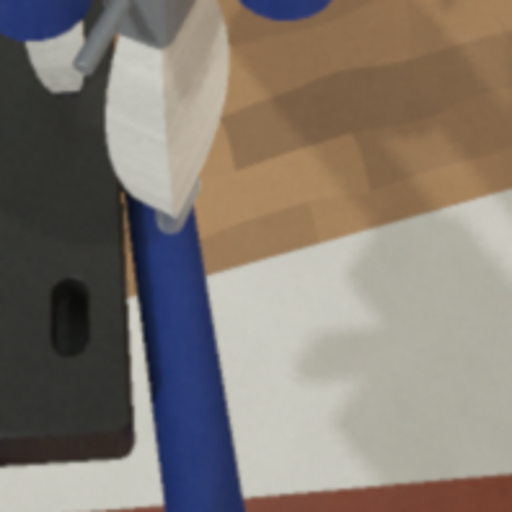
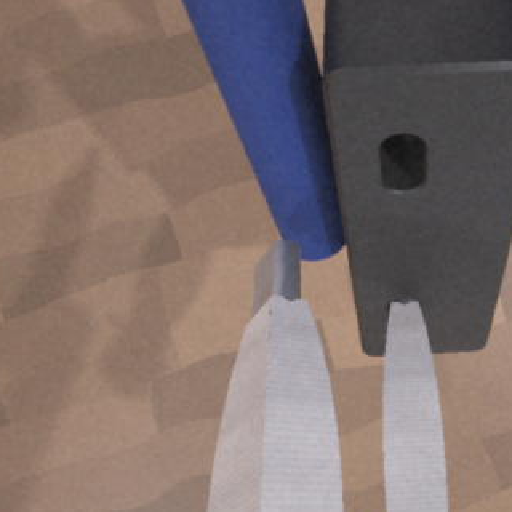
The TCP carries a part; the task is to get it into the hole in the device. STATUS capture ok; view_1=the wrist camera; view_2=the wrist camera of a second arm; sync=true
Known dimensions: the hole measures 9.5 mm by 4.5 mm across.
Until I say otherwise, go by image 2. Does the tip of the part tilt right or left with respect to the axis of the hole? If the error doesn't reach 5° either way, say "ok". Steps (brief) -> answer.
Tip at (277, 257)
20 mm back along its center line: (272, 441)
If it were straight, that would be at (263, 441)
The difference has a component of 8.2 px right
At about 10.72 px/mm, that's 8.2 / 10.72 = 0.8 mm
Its tail end leans asin(0.8 / 20) = 2° that way, so its tip points left
Answer: ok

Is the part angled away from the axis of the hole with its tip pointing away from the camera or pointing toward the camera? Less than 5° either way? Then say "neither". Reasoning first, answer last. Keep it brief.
If it were straight, the part would be seen about 60° from end-on
It's seen about 60° from end-on
Its tail end leans 60 - 60 = 0°
Answer: neither

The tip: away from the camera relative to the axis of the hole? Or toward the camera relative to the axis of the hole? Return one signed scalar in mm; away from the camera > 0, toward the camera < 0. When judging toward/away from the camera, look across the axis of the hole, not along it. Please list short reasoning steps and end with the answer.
Image 2: tip at (277, 257), hole at (403, 165)
Image 1: tip at (178, 205), hole at (70, 315)
Let g be the gap along the axis, d the offset away from image 2's camera, and s the offset to the right in image 2
s ≈ -13.3 mm
In image 2 it looks 9.4 mm out along the axis: 0.79 g + 0.6 d + 0.08 s = 9.4
In image 1 it looks 9.1 mm out along the axis: 0.31 g + 0.9 d + 0.29 s = 9.1
Solving: g = 3.1 mm, d = 13.3 mm
Answer: +13.3

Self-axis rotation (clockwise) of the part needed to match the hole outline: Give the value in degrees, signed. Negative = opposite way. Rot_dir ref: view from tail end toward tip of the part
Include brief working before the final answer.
Across its tip, its midline runs from (263, 254) to (290, 259)
Matched to the hole, that would run from (263, 258) to (291, 256)
So it's rolled about 30° clockwise
Answer: -30

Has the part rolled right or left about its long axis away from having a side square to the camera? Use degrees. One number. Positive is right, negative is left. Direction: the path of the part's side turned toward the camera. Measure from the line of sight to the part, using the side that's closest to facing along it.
+20
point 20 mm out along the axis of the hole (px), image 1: (55, 256)
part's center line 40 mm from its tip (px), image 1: (165, 43)
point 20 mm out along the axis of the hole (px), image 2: (415, 355)
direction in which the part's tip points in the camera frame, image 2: [-0.09, -0.80, 0.60]
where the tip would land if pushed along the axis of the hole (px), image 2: (278, 235)
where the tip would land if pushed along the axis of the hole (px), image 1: (178, 214)
